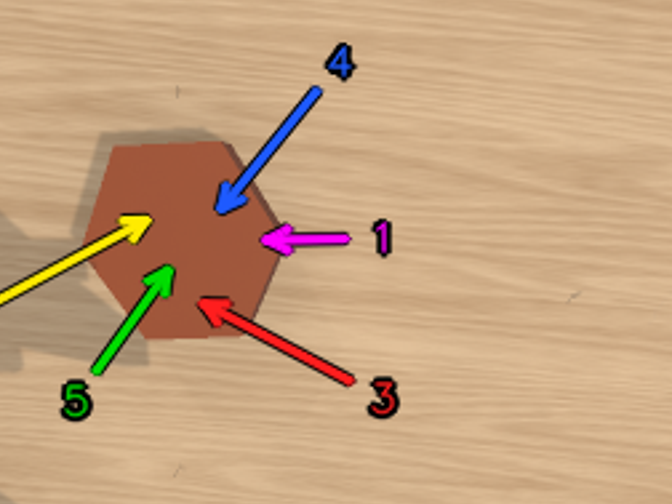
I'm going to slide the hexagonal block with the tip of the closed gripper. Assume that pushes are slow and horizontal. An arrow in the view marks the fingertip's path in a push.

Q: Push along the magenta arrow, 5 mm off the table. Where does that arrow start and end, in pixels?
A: From [345, 238] to [266, 240]

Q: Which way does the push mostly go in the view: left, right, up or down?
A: left

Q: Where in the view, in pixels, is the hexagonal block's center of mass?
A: [188, 244]

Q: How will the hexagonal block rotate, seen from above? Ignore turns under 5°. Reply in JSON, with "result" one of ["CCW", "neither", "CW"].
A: {"result": "neither"}
